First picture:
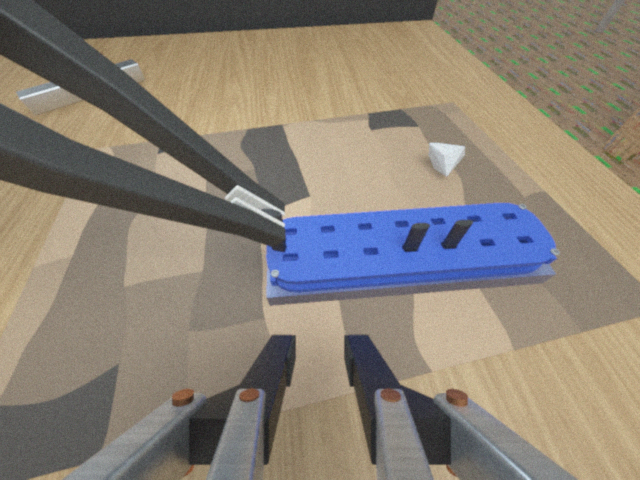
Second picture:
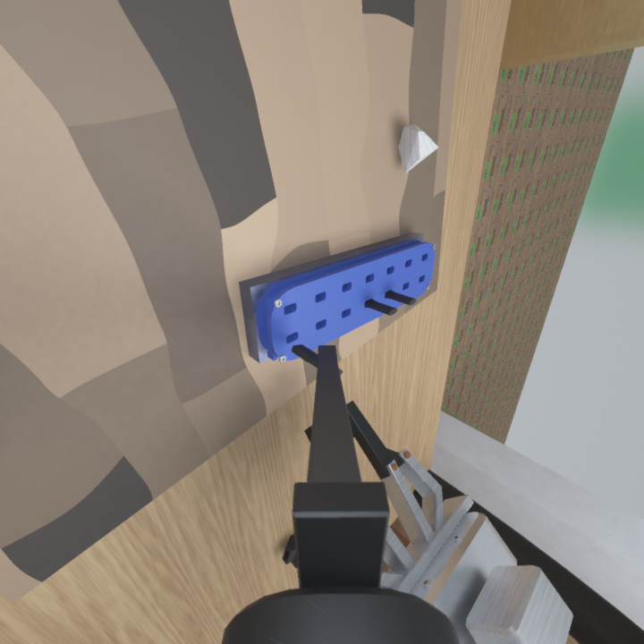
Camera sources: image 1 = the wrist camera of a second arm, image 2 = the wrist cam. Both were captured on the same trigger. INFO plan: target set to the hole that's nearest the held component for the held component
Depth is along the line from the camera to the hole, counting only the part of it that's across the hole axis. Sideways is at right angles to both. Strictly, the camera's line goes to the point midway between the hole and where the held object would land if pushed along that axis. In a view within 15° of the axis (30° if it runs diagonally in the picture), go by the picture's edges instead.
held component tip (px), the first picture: (279, 248)
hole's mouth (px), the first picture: (290, 257)
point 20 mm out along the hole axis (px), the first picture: (287, 236)
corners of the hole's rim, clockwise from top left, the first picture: (283, 253), (298, 252), (298, 260), (283, 261)
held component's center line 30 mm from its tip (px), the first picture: (271, 214)
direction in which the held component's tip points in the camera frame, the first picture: [0.00, 0.55, 0.84]
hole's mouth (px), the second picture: (292, 337)
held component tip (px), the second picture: (296, 347)
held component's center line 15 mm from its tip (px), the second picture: (314, 359)
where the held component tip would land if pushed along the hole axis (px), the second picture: (285, 341)
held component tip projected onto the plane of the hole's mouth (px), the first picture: (281, 258)

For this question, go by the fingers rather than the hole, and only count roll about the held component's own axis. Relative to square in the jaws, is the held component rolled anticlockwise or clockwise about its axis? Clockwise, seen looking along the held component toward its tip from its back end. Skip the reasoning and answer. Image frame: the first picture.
clockwise

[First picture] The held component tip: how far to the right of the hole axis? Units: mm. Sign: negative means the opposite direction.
-5

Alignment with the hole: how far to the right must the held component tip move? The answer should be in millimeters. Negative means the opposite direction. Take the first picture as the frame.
+5

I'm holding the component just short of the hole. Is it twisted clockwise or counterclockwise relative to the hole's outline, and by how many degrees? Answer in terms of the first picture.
Clockwise, 18 degrees.

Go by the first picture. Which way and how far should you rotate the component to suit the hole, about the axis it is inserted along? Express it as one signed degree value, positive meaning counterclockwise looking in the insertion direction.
+18°

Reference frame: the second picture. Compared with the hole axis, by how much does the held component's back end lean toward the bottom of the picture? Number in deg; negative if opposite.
+2

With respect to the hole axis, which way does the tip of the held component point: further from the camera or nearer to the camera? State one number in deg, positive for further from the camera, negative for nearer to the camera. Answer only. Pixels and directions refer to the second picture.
-2
